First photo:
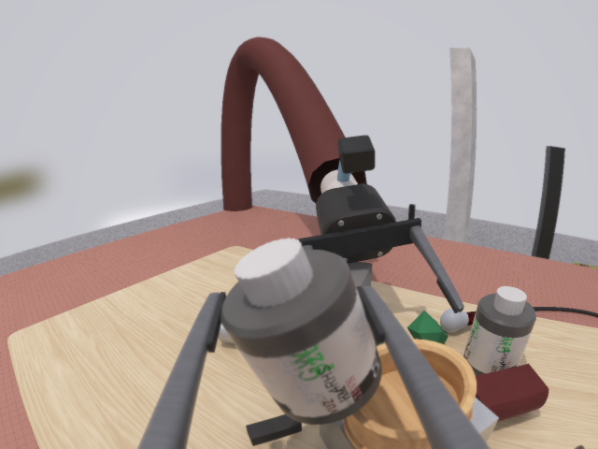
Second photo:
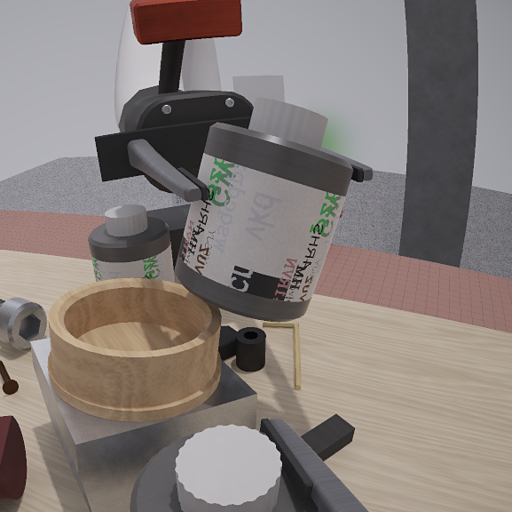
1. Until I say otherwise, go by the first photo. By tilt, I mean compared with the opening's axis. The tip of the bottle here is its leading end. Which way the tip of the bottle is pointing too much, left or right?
It points too much to the right.

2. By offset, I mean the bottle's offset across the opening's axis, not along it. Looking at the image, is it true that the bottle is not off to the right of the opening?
Yes

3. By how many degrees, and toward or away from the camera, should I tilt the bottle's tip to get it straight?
3.5 degrees, toward the camera.
